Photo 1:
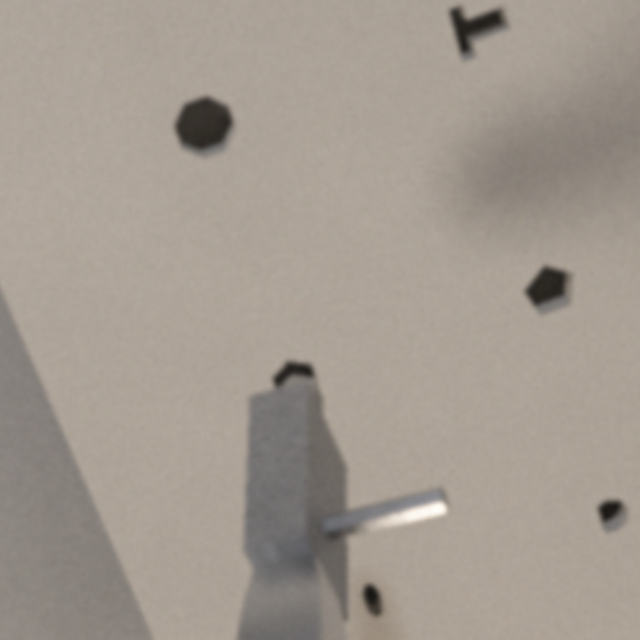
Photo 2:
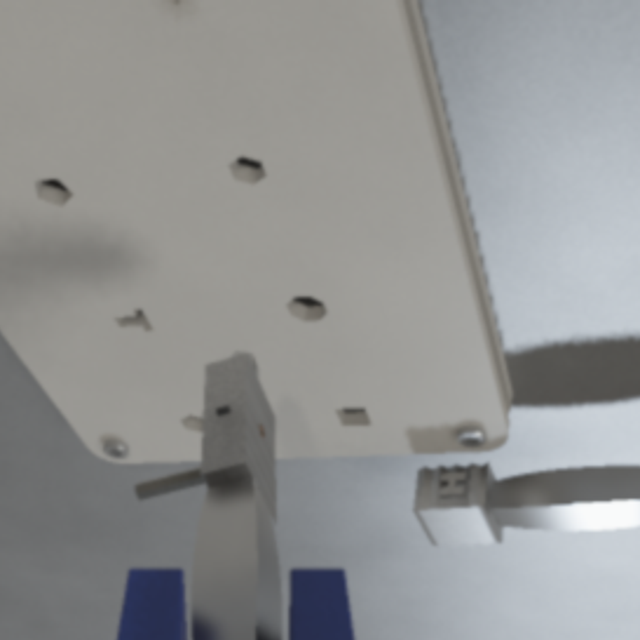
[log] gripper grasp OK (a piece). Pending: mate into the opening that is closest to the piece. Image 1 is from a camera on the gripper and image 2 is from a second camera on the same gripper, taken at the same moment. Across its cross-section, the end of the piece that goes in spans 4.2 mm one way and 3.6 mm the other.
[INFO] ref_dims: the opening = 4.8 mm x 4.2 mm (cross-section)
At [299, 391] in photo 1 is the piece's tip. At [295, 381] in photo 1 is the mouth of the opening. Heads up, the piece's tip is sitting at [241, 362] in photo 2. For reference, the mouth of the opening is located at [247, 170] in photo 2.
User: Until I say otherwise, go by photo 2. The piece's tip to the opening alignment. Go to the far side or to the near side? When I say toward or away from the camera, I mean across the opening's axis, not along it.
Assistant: Near side

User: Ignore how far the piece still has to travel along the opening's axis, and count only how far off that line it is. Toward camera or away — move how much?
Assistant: 8 mm toward the camera.

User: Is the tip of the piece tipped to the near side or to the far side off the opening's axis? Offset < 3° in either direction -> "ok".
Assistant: Far side

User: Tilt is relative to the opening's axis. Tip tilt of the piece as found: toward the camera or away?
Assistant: As found, the tip is tilted 18° away from the camera.

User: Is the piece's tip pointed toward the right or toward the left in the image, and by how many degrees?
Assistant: Toward the left, 6°
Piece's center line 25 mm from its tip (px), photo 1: [296, 600]
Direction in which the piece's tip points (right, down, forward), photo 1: [0.00, -0.73, 0.68]
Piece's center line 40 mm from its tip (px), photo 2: [237, 618]
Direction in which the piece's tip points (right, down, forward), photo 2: [0.00, -0.73, 0.68]
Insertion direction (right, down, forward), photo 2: [0.15, -0.89, 0.44]
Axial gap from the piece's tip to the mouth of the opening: 22 mm
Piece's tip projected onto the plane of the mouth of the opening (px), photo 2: [269, 220]
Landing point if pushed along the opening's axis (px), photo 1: [266, 302]
